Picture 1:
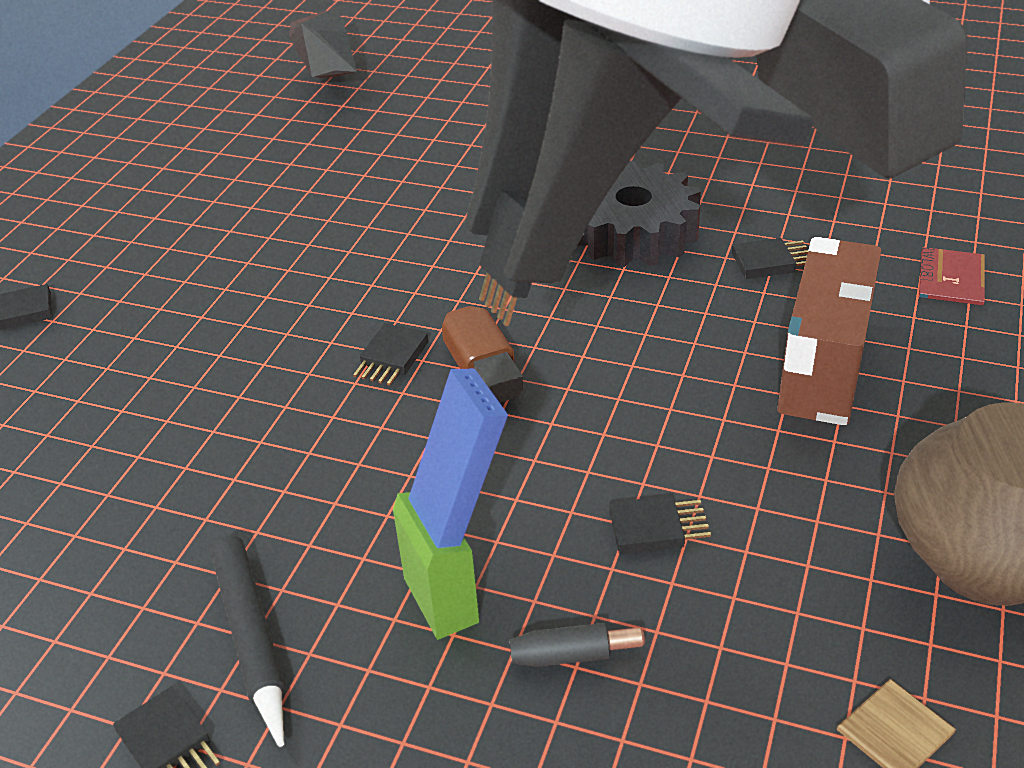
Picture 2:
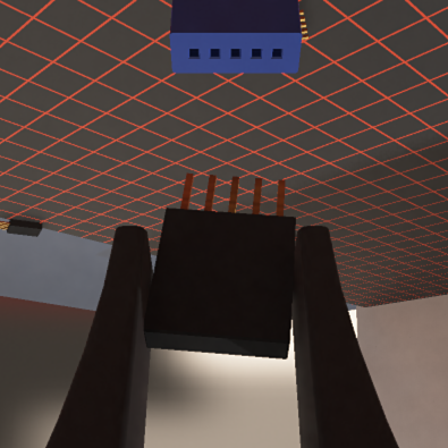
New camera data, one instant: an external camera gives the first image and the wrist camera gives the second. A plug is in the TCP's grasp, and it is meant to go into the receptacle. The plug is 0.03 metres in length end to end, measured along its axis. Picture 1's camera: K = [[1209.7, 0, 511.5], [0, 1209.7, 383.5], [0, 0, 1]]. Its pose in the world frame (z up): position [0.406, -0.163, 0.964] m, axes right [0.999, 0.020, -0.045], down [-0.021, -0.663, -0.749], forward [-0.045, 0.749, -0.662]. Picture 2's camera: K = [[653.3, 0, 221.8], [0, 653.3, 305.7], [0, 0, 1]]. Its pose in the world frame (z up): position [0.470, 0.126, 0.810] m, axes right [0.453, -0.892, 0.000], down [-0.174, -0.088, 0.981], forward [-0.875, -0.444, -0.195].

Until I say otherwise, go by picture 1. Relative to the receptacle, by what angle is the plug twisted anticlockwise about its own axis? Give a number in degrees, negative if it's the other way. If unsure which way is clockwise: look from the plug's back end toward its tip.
0
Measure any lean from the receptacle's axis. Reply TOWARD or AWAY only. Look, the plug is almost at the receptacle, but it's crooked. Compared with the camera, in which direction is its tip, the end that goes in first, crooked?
TOWARD
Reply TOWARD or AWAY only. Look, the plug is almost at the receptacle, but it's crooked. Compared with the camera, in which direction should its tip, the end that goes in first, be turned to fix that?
AWAY
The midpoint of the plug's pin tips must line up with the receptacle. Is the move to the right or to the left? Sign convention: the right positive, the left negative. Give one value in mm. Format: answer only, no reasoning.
3
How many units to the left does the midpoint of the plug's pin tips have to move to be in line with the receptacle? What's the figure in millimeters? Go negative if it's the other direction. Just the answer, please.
-3
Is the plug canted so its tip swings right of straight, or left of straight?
Right
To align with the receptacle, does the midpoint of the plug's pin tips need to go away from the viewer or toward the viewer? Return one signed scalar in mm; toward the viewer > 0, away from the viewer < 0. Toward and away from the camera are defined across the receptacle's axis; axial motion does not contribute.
-2
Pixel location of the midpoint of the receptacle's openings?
(478, 392)
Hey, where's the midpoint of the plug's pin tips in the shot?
(493, 312)
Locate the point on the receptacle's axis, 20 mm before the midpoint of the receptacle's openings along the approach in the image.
(500, 329)
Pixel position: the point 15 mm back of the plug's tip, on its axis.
(509, 259)
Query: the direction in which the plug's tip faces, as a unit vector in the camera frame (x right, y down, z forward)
[-0.27, 0.87, 0.42]
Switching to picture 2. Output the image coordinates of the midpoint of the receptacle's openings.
(235, 53)
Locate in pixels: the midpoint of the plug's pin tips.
(235, 179)
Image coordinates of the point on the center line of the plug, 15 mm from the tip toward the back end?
(226, 255)
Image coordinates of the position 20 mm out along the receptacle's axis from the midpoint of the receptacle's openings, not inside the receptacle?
(237, 136)
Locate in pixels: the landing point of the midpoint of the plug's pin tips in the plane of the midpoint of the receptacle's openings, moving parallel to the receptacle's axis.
(234, 72)
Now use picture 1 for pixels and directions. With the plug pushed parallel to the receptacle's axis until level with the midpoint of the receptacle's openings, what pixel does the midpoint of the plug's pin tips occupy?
(466, 391)
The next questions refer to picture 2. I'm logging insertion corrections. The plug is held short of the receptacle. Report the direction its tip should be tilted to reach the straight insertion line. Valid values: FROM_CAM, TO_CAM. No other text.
TO_CAM
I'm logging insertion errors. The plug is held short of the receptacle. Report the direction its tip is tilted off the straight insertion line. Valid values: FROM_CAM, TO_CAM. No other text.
FROM_CAM
